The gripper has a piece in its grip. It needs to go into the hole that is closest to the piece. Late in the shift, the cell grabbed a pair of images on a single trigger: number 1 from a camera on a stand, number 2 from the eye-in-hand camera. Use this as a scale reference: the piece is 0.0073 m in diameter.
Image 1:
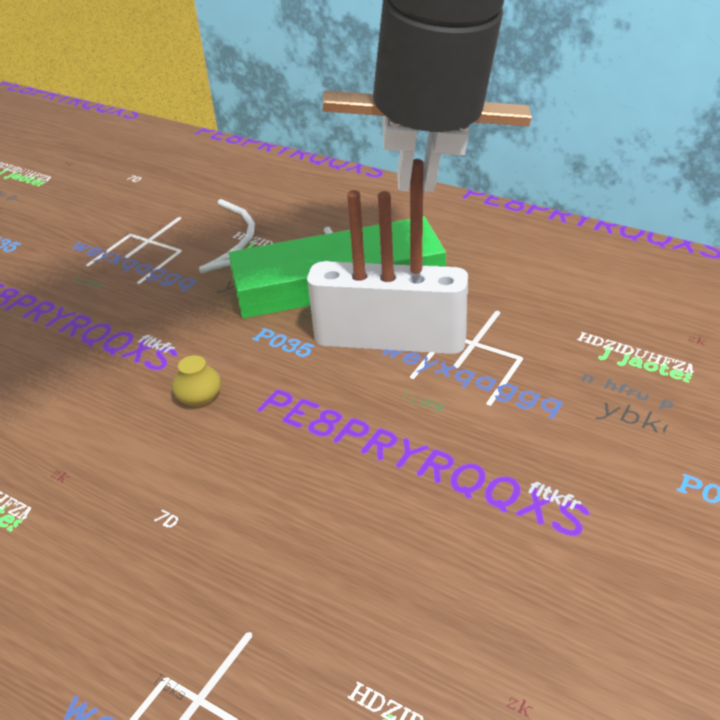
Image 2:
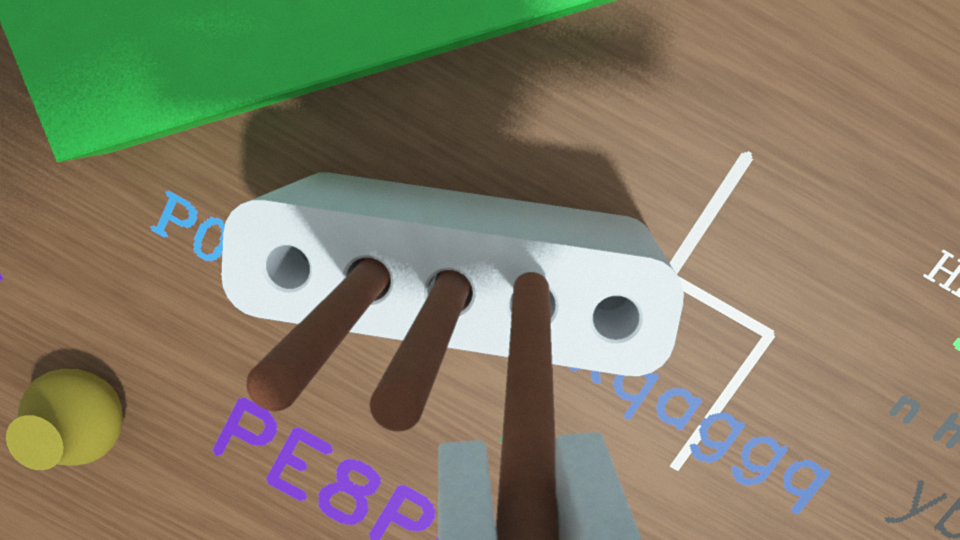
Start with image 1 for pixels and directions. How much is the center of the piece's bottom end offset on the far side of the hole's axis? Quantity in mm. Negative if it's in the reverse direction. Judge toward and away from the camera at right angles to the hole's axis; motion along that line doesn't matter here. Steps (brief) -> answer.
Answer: Image 1: leading end at x=416, y=270, hole at x=416, y=278
Image 2: leading end at x=531, y=287, hole at x=532, y=305
Let g be the gap along the axis, d the offset away from image 1's camera, and s the offset to the right in image 1
s ≈ -0.2 mm
In image 1 it looks 4.8 mm out along the axis: 0.82 g + 0.57 d = 4.8
In image 2 it looks -3.6 mm out along the axis: 0.29 g - 0.95 d - 0.06 s = -3.6
Solving: g = 2.6 mm, d = 4.6 mm
Answer: +4.6
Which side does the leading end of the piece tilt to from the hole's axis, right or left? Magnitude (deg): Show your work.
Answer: Leading end at x=416, y=270
50 mm back along its center line: x=416, y=203
If it were straight, that would be at x=414, y=196
The difference has a component of 1.9 px right
At about 1.8 px/mm, that's 1.9 / 1.8 = 1.1 mm
Its rear end leans asin(1.1 / 50) = 1° that way, so its leading end points left
Answer: 1° left
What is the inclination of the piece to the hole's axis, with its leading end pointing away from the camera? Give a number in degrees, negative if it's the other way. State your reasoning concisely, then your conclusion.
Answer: Leading end at x=416, y=270
50 mm back along its center line: x=416, y=203
If it were straight, that would be at x=414, y=196
The difference has a component of 6.2 px towards the camera
At about 0.91 px/mm, that's 6.2 / 0.91 = 6.8 mm
Its rear end leans asin(6.8 / 50) = 8° that way, so its leading end points away from the camera
Answer: +8
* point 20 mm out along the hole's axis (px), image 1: x=416, y=250
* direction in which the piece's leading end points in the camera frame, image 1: [0.04, 0.66, 0.75]
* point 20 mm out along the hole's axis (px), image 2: x=529, y=338
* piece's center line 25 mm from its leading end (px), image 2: x=530, y=346
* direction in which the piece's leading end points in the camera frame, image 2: [0.07, -0.38, 0.92]
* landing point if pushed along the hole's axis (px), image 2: x=531, y=284
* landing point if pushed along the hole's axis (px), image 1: x=416, y=274
